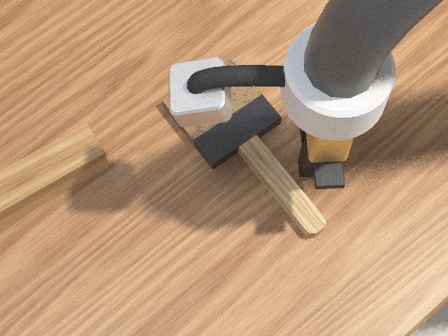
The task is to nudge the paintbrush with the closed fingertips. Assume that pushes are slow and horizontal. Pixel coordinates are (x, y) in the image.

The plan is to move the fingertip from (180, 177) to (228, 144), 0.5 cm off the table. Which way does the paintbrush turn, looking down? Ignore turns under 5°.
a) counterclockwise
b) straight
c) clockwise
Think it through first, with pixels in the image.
In the image, it goes mostly right.
The center of mass is at (240, 134).
The push's line passes through the center of mass.
Pushing right, through the center of mass, slides it with almost no turn.
Answer: b
